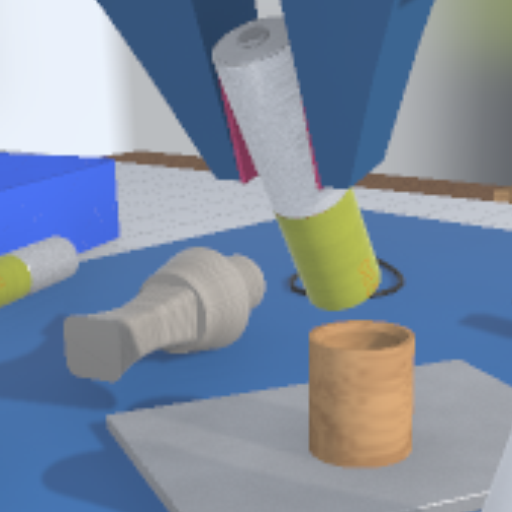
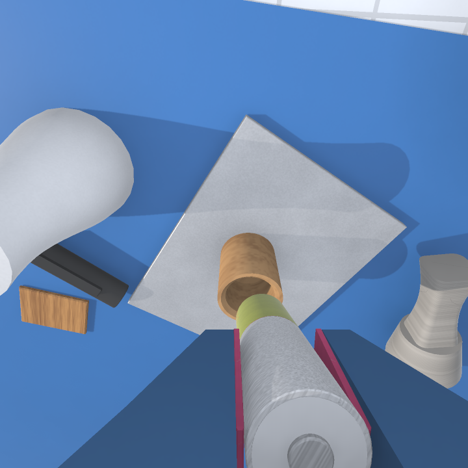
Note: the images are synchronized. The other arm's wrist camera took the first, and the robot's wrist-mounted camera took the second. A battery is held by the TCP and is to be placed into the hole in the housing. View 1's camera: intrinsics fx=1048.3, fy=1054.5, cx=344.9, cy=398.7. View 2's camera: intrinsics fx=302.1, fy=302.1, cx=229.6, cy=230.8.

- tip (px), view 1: [344, 285]
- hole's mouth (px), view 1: [361, 335]
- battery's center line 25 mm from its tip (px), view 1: [313, 202]
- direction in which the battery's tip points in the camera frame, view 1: [0.27, 0.66, 0.70]
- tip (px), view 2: [261, 319]
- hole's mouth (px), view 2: [250, 299]
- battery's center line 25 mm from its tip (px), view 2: [271, 346]
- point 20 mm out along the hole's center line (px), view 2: [252, 340]
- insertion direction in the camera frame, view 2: [0.02, -0.51, 0.86]
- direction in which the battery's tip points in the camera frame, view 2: [0.00, -0.01, 1.00]
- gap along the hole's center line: 12.4 mm
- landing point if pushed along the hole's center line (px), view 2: [259, 295]
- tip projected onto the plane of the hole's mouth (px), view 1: [344, 335]
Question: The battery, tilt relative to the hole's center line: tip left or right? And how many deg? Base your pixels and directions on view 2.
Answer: 3.7° left
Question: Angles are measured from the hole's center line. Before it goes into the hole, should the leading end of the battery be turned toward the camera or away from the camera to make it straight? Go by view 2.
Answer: toward
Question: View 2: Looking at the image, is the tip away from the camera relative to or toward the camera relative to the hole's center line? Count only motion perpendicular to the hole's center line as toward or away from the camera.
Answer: toward
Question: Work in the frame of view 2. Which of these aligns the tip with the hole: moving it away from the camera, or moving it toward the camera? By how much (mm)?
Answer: 2.0 mm away
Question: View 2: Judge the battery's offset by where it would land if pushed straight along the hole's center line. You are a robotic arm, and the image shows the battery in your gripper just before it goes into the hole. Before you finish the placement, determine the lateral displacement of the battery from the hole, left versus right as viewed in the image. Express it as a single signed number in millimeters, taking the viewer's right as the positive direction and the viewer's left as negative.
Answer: +3.7 mm
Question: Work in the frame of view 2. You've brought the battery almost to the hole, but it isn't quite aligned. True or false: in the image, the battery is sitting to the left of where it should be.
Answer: False
